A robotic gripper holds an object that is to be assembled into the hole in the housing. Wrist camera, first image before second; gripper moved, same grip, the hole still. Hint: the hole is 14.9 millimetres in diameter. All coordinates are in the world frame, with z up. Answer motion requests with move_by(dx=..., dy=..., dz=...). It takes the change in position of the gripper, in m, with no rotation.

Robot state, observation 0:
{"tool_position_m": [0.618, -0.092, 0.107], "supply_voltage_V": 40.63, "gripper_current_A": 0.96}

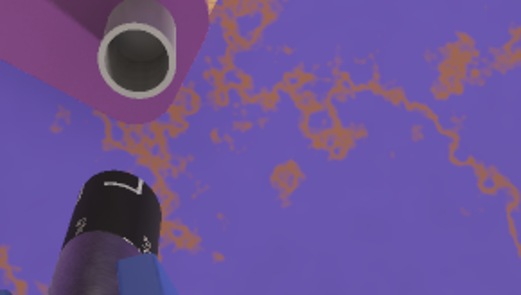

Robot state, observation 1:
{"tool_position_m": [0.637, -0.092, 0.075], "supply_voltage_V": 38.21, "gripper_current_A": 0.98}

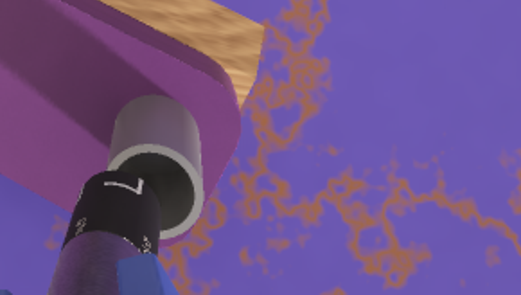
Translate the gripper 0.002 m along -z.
move_by(dx=0.000, dy=0.000, dz=-0.002)
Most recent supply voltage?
38.21 V
